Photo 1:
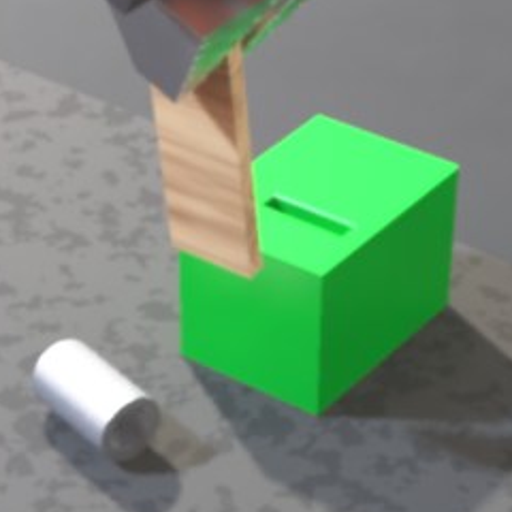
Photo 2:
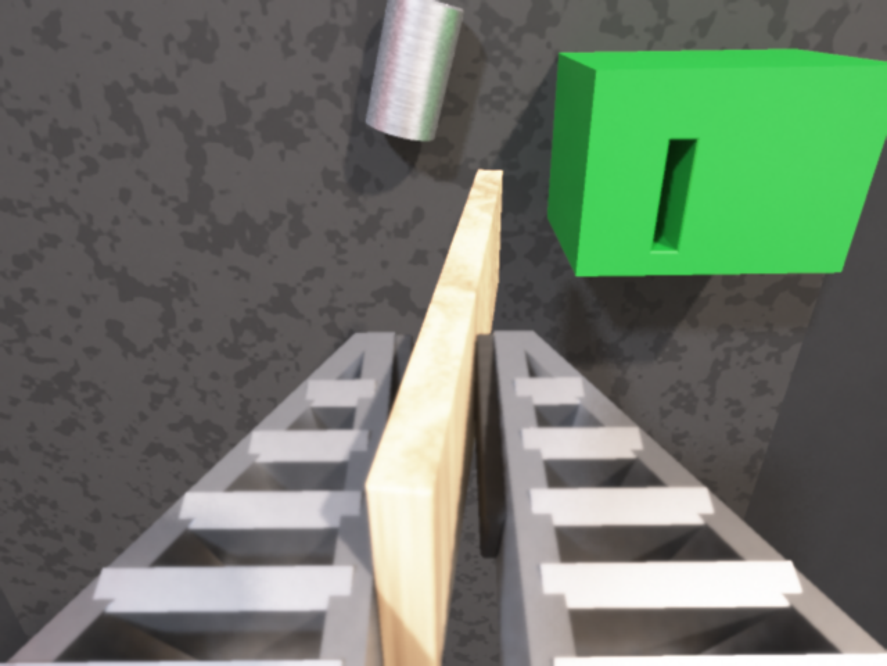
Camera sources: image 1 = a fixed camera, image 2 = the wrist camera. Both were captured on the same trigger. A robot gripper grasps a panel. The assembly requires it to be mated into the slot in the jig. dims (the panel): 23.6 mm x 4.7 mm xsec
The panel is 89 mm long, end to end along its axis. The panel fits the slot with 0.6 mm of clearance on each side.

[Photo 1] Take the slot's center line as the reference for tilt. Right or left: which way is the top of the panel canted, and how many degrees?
Left, 5 degrees
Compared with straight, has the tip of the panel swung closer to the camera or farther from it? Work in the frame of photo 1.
farther
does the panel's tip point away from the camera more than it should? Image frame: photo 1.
yes
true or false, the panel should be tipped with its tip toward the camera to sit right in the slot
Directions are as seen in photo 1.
true
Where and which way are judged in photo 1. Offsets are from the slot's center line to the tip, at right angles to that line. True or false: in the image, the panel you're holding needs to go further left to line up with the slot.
False
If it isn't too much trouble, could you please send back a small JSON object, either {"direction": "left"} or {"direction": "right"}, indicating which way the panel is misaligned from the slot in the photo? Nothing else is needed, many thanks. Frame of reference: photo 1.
{"direction": "left"}
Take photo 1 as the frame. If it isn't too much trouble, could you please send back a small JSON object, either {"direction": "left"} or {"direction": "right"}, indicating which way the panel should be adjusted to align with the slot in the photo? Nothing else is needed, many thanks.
{"direction": "right"}
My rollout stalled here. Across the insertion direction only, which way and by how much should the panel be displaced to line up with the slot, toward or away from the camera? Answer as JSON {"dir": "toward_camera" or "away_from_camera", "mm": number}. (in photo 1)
{"dir": "away_from_camera", "mm": 34.9}
